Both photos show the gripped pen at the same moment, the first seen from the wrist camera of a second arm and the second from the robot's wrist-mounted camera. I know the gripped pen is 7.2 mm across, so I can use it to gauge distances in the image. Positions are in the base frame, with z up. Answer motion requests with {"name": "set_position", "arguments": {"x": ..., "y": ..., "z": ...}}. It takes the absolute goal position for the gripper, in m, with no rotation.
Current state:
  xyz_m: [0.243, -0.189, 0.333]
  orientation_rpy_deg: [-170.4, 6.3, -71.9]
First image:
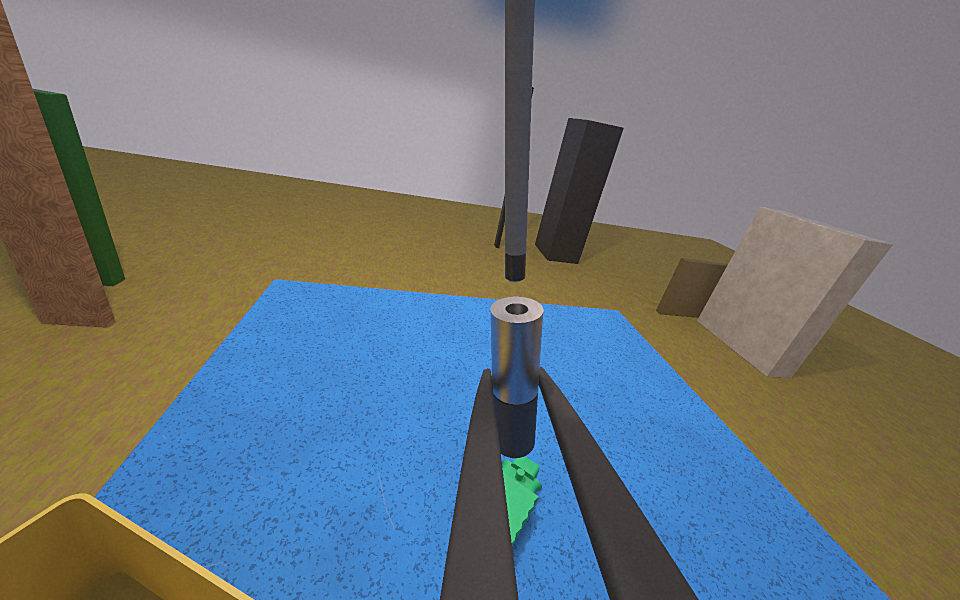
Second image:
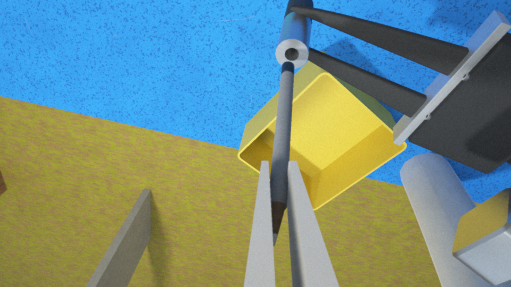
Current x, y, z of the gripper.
[0.243, -0.189, 0.333]
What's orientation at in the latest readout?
[-170.4, 6.3, -71.9]
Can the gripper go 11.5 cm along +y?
{"name": "set_position", "arguments": {"x": 0.243, "y": -0.074, "z": 0.333}}
